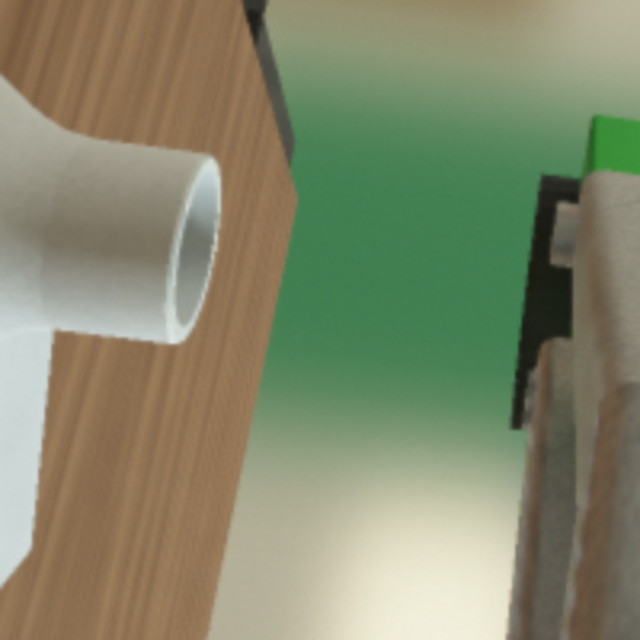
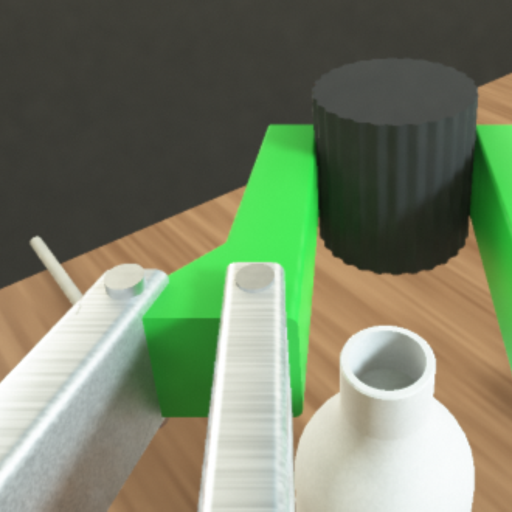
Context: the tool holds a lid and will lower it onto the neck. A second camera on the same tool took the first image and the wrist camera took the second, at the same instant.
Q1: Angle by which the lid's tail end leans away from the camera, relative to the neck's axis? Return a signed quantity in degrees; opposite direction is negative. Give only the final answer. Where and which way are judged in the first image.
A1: -0.7
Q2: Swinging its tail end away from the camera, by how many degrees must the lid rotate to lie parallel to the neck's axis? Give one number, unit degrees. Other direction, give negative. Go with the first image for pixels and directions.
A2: 0.7
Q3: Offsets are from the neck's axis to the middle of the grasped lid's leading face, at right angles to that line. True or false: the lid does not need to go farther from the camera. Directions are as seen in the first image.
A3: False
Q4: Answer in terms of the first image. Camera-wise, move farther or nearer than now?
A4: Farther
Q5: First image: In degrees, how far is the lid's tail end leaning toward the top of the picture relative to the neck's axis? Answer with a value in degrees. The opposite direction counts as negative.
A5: 1.0
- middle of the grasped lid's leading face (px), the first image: (526, 299)
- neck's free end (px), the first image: (197, 248)
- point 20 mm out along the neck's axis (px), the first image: (384, 272)
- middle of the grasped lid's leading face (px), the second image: (393, 226)
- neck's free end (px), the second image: (387, 359)
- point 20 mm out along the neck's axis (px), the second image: (389, 286)
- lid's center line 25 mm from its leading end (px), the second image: (394, 106)
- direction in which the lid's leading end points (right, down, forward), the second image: [0.02, 0.89, 0.46]
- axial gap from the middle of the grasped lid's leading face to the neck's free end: 35.6 mm
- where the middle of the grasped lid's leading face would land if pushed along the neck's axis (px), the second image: (388, 364)
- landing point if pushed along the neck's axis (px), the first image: (193, 257)
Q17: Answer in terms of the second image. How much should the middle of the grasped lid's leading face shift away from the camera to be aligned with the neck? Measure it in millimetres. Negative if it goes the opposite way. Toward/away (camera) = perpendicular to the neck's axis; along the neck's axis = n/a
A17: 1.5
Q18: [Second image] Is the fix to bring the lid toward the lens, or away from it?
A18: Away from the lens, 1.5 mm.
